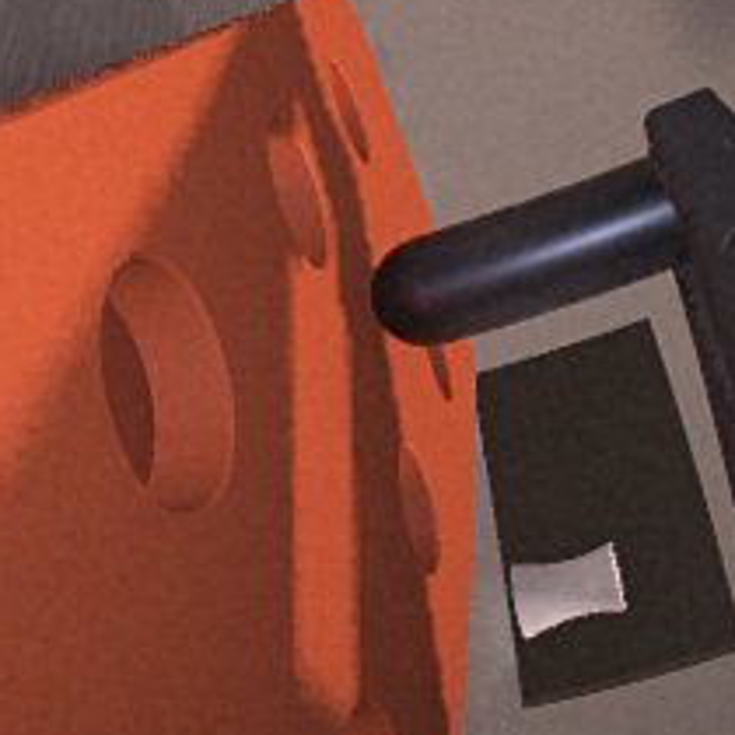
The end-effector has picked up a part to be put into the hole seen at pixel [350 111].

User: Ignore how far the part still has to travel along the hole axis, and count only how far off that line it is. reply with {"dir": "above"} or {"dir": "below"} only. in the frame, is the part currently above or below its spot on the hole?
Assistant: {"dir": "below"}
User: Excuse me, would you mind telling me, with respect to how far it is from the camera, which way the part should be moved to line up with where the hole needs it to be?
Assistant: Farther from the camera
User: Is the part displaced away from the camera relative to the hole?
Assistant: No
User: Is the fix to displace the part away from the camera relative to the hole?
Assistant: Yes
